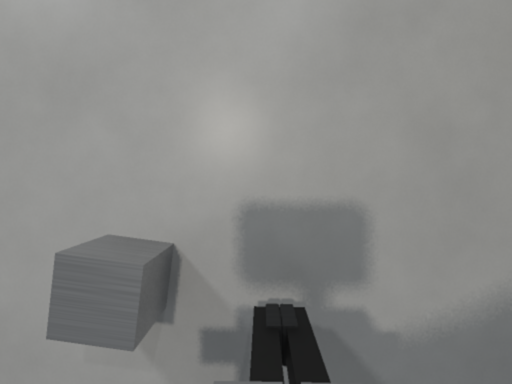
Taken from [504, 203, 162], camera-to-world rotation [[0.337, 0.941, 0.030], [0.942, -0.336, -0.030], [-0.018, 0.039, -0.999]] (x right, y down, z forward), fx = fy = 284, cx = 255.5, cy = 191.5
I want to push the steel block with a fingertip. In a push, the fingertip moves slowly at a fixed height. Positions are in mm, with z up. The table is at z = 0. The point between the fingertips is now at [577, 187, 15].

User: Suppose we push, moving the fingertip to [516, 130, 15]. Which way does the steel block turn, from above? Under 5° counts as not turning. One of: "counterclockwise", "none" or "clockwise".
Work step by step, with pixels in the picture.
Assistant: The push goes from [279, 321] to [136, 247].
In the picture, it goes mostly left.
The center of mass is at [119, 284]. Projected to the push's height, it's at [125, 279].
The push's line passes above the center of mass.
Pushing left, above the center of mass, turns it counterclockwise.
Answer: counterclockwise

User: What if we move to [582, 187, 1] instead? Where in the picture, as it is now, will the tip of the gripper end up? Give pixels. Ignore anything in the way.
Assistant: [280, 316]
